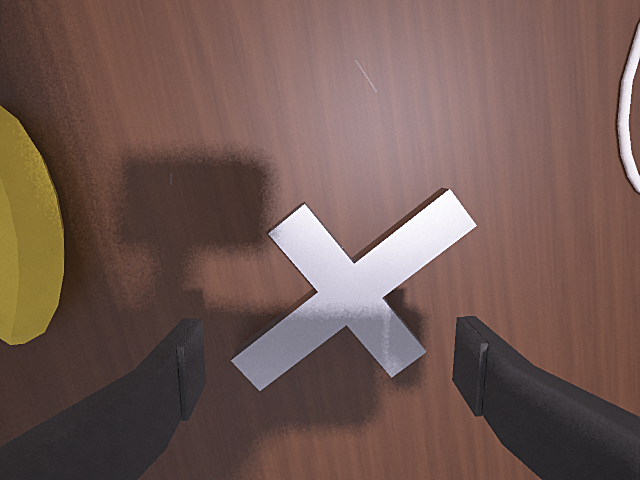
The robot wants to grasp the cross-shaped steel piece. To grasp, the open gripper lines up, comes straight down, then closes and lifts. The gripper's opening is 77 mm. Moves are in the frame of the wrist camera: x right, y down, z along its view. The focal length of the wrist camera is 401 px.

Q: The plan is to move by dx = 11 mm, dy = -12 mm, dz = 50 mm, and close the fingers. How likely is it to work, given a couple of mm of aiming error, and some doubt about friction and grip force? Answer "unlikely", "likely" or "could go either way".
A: likely
